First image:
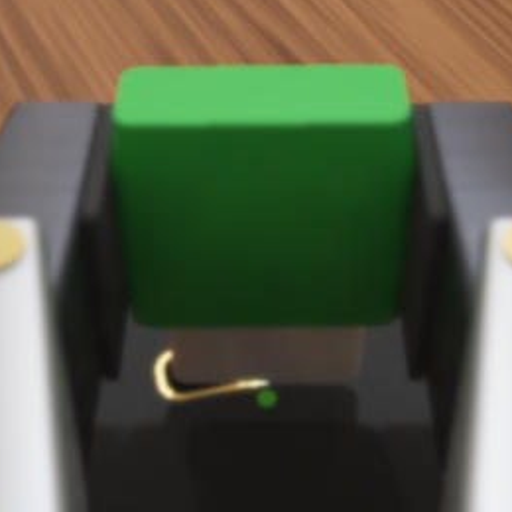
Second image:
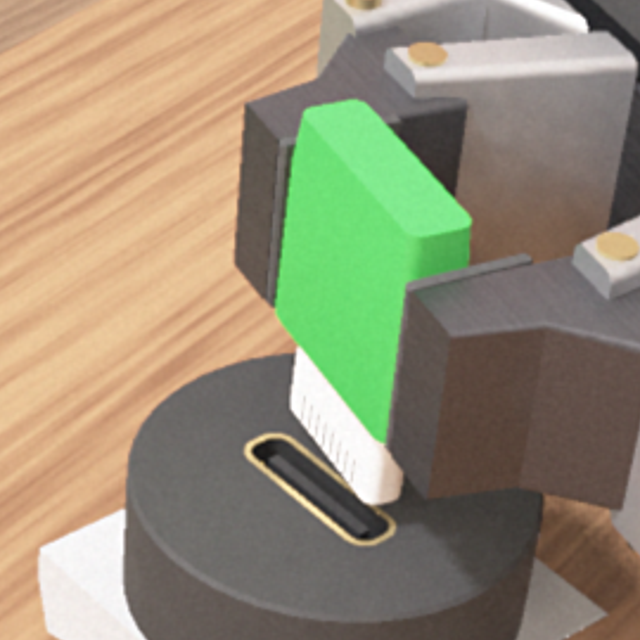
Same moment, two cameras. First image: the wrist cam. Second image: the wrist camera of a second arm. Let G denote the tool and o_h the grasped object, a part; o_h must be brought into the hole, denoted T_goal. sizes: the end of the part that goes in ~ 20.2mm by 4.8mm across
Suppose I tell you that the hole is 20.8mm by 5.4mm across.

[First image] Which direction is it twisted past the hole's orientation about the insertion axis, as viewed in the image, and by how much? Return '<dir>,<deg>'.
clockwise,13
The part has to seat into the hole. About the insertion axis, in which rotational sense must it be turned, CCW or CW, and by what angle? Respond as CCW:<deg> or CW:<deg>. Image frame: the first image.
CCW:13
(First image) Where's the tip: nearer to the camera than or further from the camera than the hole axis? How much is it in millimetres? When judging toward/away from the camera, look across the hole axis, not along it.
Nearer, 3.5 mm
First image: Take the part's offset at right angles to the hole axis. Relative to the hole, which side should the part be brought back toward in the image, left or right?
Left
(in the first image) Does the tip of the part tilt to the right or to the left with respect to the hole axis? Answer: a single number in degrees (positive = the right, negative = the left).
1
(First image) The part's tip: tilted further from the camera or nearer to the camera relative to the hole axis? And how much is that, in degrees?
Further, 1°
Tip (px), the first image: (266, 364)
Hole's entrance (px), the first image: (255, 359)
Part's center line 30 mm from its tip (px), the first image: (262, 160)
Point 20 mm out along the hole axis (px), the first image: (254, 234)
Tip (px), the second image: (344, 450)
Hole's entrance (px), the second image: (319, 488)
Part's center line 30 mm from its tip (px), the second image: (376, 230)
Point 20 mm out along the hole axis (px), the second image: (335, 347)
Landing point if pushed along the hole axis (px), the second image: (341, 474)
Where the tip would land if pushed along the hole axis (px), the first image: (266, 385)
